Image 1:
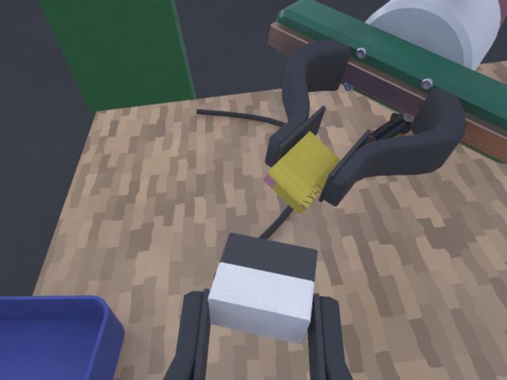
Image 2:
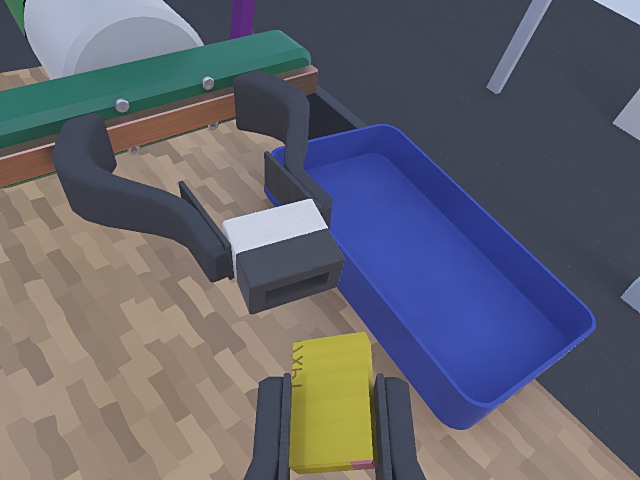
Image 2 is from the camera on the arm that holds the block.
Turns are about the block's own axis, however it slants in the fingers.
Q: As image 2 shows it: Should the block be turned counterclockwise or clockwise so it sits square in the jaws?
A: clockwise
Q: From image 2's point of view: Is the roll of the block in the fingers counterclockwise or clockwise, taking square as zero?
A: counterclockwise
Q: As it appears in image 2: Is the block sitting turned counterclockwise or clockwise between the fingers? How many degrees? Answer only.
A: 18° counterclockwise
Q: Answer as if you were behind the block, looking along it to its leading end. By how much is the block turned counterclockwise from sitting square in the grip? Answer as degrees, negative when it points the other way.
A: 18
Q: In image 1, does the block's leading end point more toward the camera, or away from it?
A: toward
